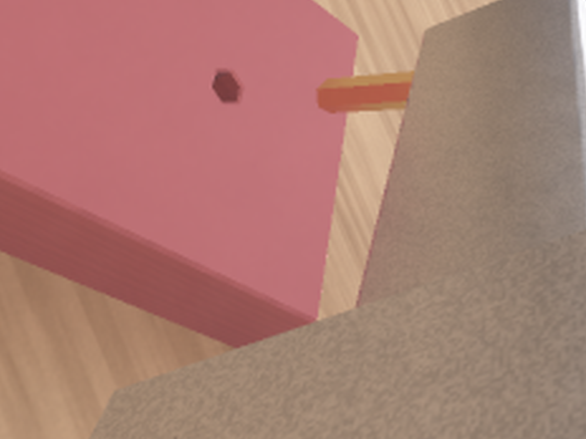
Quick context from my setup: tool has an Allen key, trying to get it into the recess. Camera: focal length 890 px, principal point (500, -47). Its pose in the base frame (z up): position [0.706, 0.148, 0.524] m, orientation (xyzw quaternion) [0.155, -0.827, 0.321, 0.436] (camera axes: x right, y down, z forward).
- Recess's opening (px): (228, 86)
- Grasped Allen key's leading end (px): (327, 96)
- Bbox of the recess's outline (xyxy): [214, 71, 241, 101]
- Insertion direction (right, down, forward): [-0.82, 0.40, 0.41]
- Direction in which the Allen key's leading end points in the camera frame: [-0.78, 0.15, 0.61]
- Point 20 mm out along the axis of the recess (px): (323, 40)
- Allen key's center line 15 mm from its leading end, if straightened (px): (409, 59)
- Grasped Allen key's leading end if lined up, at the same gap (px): (323, 40)
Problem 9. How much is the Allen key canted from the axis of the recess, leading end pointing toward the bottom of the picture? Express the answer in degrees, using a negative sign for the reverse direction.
-12
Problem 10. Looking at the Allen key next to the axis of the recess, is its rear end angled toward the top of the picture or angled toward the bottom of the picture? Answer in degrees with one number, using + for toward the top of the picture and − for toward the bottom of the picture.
-12
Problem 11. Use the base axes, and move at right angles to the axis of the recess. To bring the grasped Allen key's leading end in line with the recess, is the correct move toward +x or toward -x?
+x
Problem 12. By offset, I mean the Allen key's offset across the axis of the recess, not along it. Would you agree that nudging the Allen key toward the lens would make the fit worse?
Yes
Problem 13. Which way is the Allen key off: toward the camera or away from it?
Toward the camera, 4 mm.
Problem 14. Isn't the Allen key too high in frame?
No
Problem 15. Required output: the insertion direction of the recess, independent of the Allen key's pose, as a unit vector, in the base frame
[0.00, 0.00, -1.00]
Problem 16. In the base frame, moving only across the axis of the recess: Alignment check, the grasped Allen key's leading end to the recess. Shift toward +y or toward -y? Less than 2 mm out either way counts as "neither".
-y
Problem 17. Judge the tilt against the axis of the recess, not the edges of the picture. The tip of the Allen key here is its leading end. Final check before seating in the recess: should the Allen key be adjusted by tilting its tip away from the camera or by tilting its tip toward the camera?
It should be adjusted by tilting its tip 14° toward the camera.
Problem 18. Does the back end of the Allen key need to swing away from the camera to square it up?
Yes
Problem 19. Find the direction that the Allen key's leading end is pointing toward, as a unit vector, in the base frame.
[-0.01, -0.32, -0.95]
